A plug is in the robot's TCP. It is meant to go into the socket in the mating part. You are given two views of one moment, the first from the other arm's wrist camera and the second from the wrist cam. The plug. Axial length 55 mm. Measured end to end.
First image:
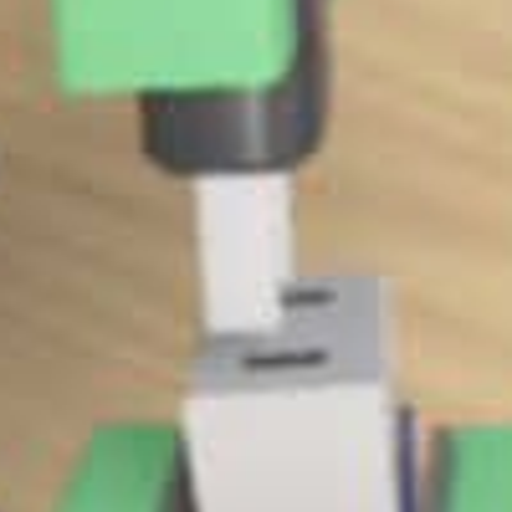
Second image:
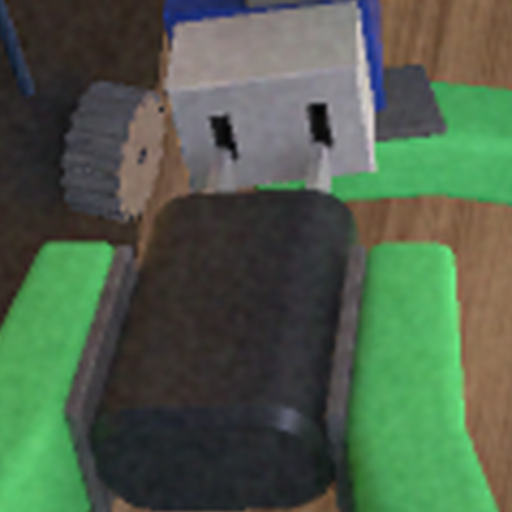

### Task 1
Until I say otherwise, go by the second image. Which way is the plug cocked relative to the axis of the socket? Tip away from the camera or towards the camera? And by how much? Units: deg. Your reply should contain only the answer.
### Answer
1° away
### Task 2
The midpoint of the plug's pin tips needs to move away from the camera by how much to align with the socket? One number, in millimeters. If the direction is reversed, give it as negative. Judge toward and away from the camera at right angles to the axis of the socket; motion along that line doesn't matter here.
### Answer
-3
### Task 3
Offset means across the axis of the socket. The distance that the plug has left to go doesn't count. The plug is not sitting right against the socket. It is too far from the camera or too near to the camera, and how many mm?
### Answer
Too far from the camera, by 3 mm.
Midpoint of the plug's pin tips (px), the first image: (252, 306)
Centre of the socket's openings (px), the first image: (289, 328)
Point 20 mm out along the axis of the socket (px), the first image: (265, 121)
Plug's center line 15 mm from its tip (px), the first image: (242, 146)
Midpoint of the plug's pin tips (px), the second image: (274, 163)
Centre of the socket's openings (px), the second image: (272, 132)
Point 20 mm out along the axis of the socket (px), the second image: (266, 230)
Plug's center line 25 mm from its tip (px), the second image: (247, 285)
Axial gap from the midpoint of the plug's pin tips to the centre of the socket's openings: 2 mm
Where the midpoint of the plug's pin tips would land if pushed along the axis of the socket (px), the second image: (275, 151)
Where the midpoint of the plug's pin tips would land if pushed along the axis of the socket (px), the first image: (255, 331)
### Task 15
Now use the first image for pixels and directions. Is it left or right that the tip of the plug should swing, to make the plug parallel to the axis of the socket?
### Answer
Right
